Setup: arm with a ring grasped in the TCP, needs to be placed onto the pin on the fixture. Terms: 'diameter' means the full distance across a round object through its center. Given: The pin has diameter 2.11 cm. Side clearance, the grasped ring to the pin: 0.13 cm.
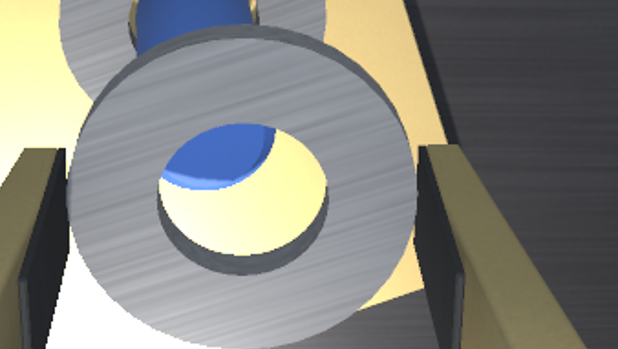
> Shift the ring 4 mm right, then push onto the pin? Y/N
No. That move goes the wrong way. Swing the ring's tail end 4 degrees right and 4 degrees farther from the camera, pivoting on its leading end. Shift the ring 4 mm left. Then guide it straight on.
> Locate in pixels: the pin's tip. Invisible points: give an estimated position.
[208, 138]
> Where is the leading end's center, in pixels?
[243, 182]
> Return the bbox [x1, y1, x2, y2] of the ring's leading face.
[71, 23, 411, 327]
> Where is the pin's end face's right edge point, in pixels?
[263, 130]
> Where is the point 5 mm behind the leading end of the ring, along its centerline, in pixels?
[243, 199]
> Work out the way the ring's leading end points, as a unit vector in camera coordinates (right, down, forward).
[-0.04, -0.33, 0.94]
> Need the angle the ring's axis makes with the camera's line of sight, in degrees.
28 degrees
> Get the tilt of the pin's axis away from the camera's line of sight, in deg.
30 degrees
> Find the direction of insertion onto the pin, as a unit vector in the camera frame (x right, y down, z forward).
[-0.12, -0.39, 0.91]
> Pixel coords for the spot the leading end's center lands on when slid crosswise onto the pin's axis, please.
[213, 183]
